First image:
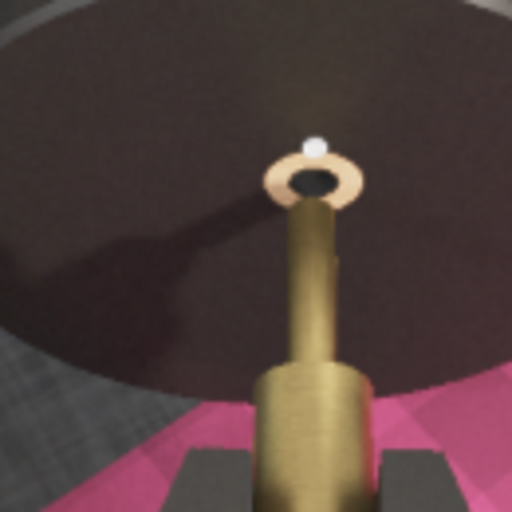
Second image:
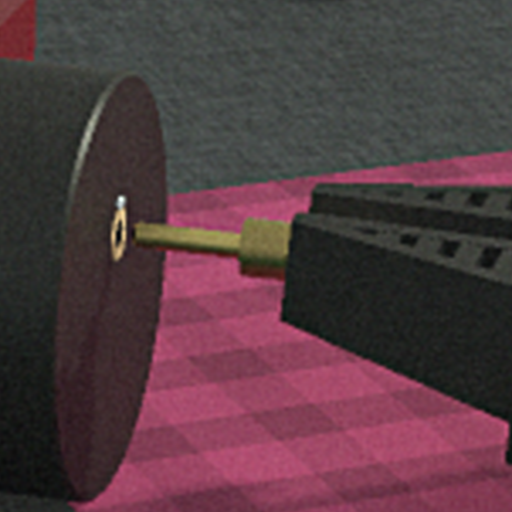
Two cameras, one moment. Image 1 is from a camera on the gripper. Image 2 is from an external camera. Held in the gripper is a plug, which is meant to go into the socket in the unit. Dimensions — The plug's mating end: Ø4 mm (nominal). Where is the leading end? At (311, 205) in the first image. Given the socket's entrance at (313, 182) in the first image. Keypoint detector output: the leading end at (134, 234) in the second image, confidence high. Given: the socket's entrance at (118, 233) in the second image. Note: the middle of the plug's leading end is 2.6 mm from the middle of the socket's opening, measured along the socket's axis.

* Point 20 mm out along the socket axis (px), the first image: (315, 384)
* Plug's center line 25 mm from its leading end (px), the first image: (313, 471)
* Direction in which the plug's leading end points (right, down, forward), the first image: [-0.01, -0.82, 0.57]
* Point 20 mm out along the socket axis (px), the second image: (241, 247)
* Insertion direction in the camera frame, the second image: [-0.96, -0.07, 0.28]
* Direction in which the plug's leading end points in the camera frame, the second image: [-0.96, -0.07, 0.28]
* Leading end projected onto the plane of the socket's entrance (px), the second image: (118, 232)
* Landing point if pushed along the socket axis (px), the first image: (311, 181)
